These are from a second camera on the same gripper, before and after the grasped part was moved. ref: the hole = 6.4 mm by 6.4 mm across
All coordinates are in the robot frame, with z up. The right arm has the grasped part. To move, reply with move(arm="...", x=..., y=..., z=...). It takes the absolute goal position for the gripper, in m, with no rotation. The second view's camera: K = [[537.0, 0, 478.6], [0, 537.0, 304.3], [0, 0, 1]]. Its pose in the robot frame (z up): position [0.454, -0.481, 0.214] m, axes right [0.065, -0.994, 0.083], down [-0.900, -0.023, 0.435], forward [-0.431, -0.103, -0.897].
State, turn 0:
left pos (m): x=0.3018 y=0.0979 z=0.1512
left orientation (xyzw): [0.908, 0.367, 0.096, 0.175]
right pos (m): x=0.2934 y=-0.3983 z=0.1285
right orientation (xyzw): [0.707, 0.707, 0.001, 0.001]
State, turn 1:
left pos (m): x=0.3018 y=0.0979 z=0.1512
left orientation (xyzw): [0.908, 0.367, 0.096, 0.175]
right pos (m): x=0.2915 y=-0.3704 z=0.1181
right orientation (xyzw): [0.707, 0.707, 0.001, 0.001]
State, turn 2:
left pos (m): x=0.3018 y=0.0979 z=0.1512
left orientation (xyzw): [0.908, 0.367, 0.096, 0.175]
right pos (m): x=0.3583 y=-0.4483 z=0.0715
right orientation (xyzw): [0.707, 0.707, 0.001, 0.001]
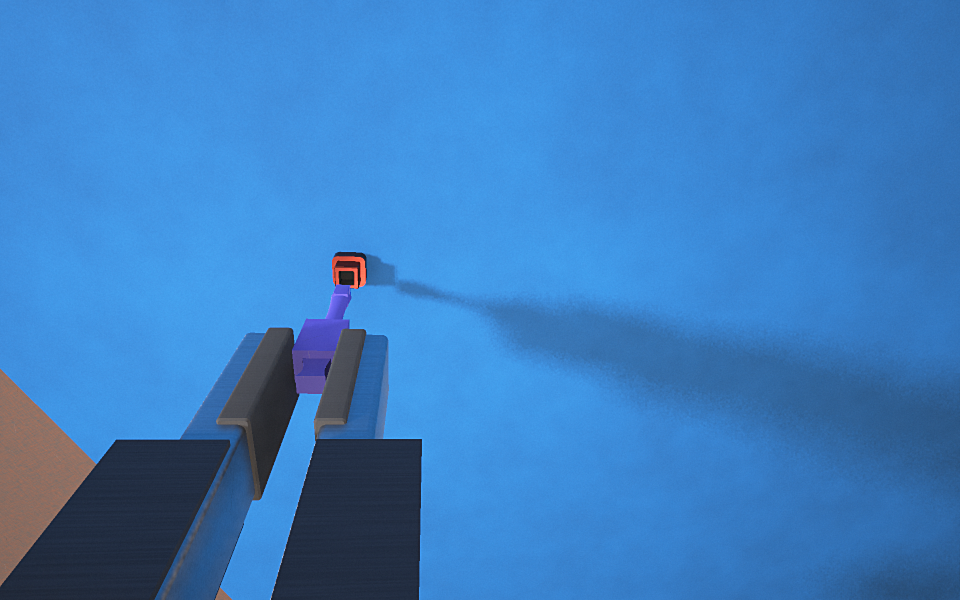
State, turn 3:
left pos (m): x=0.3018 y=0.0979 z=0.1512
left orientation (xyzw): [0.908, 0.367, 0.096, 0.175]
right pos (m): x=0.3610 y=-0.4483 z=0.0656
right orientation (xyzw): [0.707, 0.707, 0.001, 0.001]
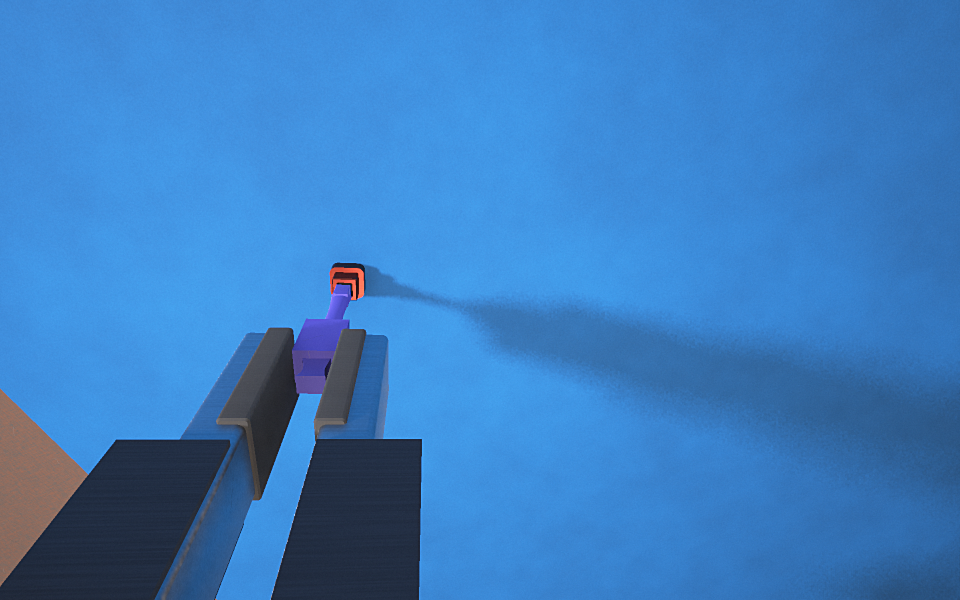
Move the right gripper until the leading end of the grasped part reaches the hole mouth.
move(arm="right", x=0.3611, y=-0.4486, z=0.0649)
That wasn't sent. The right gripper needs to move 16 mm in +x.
move(arm="right", x=0.3770, y=-0.4483, z=0.0656)
